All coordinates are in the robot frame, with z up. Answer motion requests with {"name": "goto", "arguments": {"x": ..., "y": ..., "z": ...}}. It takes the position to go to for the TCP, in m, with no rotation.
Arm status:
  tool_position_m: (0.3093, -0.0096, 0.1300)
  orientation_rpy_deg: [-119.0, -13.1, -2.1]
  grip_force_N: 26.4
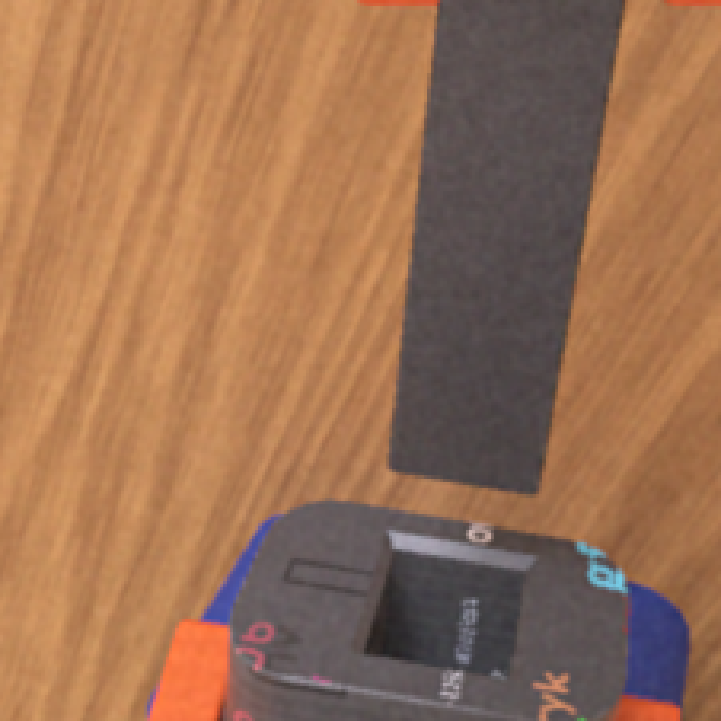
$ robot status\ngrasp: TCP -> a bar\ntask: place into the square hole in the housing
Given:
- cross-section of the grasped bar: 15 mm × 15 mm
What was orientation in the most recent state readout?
[-119.0, -13.1, -2.1]

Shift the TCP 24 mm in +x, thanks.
{"name": "goto", "arguments": {"x": 0.3333, "y": -0.0096, "z": 0.1300}}
